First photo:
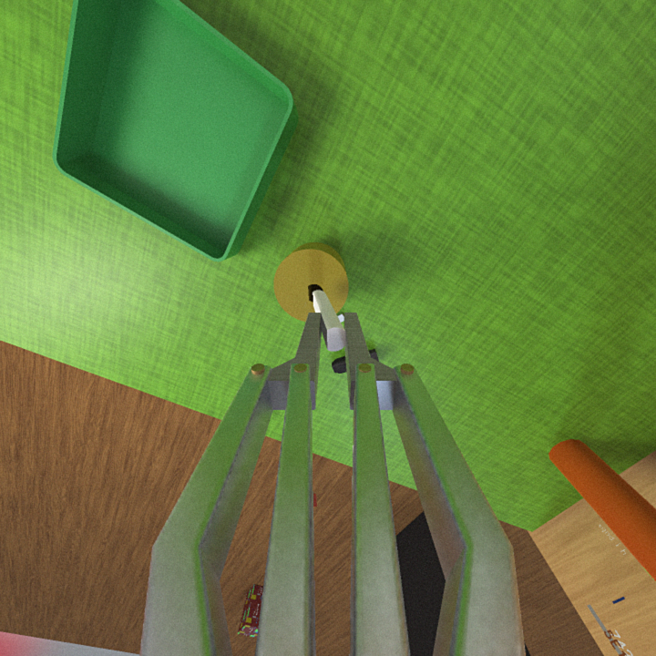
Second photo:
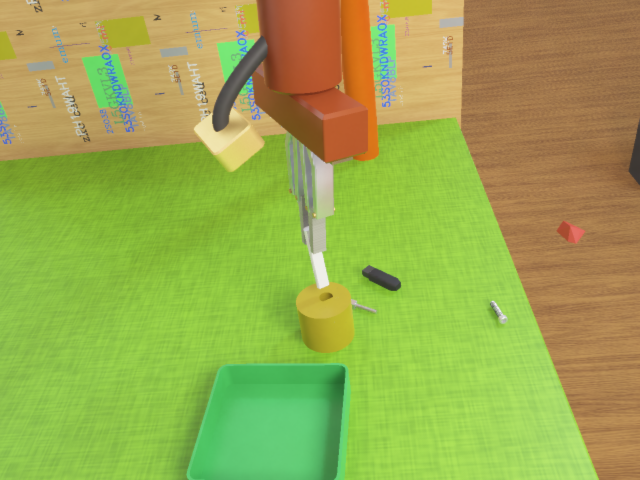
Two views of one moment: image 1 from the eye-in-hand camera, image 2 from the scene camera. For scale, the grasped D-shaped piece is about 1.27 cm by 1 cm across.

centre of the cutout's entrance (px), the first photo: (314, 293)
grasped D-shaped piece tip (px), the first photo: (318, 298)
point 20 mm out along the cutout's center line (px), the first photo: (312, 301)
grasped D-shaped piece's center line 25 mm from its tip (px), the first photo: (323, 310)
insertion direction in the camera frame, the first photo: [0.00, -0.41, 0.91]
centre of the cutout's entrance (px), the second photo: (325, 296)
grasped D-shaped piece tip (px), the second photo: (323, 285)
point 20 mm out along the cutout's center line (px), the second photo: (323, 282)
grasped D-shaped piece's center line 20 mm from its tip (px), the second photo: (319, 268)
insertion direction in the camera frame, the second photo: [0.11, 0.81, 0.58]
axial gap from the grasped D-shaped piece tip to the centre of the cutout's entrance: 13.0 mm
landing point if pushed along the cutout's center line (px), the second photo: (324, 294)
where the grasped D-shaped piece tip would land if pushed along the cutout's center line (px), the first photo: (319, 293)
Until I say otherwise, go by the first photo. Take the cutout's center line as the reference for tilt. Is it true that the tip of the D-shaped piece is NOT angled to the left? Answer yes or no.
no
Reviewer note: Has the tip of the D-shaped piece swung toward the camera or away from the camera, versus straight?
The tip has swung 3° away from the camera.
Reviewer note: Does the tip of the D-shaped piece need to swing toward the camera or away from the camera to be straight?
The tip needs to swing 3° toward the camera.
